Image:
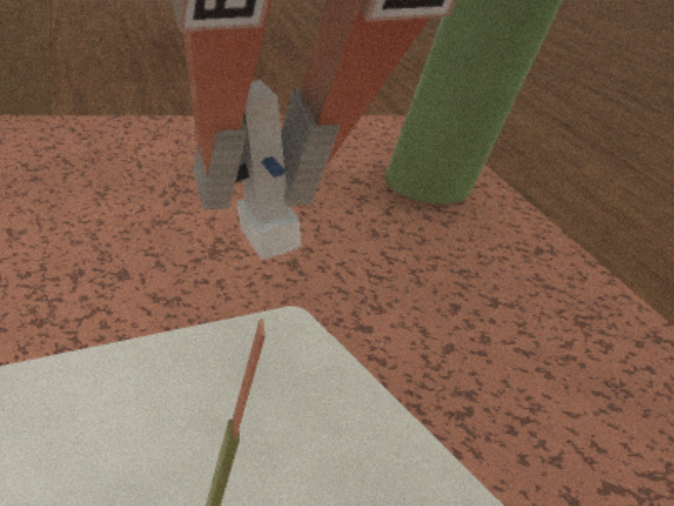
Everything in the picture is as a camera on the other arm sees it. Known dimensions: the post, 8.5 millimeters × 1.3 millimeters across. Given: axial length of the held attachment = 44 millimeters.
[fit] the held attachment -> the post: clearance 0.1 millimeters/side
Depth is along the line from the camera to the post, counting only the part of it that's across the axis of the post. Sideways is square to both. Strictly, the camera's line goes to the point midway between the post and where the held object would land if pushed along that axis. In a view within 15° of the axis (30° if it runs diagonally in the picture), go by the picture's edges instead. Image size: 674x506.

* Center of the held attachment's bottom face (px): (269, 237)
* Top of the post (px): (262, 327)
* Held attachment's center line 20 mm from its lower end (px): (262, 178)
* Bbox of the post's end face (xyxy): [259, 318, 265, 336]
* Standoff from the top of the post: 25 mm
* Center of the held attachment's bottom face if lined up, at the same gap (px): (281, 257)
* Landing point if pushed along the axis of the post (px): (252, 306)
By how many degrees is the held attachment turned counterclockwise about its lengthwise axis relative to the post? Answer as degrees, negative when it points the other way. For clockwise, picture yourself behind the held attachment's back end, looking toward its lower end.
17
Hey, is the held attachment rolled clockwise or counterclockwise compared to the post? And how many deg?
17° counterclockwise
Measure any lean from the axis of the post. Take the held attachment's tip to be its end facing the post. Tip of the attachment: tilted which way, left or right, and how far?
17° to the right
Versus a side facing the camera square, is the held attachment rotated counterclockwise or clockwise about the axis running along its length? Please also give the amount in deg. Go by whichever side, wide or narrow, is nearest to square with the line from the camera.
17° counterclockwise
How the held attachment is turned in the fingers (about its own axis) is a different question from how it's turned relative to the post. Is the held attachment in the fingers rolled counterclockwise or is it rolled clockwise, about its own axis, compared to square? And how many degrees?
6° counterclockwise
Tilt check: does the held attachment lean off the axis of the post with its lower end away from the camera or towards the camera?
Away
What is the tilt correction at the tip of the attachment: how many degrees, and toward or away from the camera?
9° toward the camera
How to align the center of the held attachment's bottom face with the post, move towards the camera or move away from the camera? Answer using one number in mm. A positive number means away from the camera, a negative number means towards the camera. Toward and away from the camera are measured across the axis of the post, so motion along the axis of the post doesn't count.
-9
